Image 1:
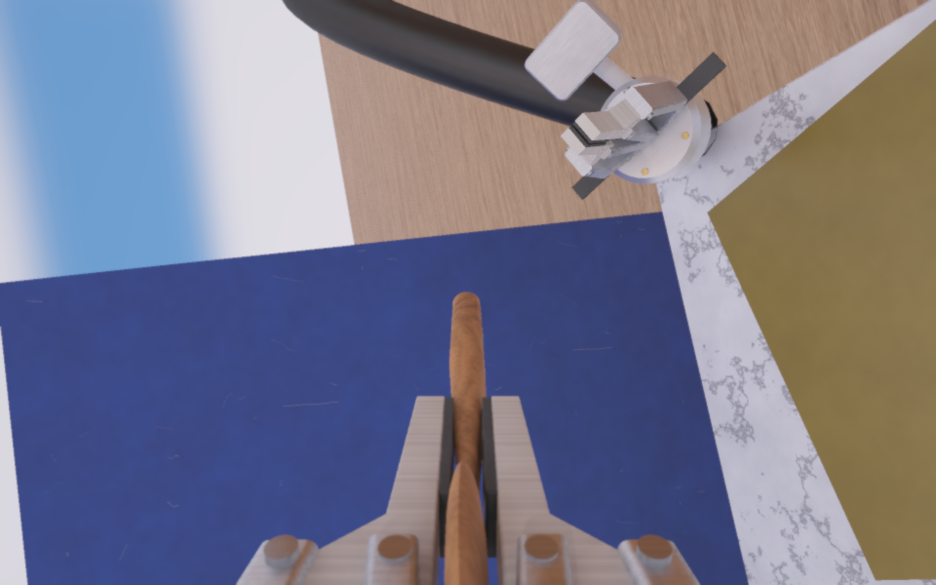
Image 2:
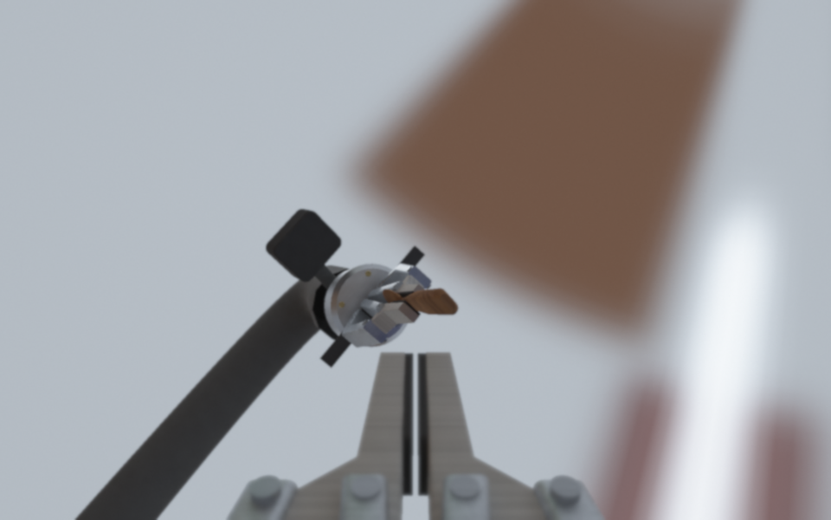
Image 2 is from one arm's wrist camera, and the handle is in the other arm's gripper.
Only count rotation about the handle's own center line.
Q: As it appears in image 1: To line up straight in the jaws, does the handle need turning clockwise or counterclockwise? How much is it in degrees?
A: clockwise, 5 degrees
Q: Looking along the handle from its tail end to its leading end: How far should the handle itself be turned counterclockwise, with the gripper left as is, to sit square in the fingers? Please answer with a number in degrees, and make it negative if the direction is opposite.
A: -5
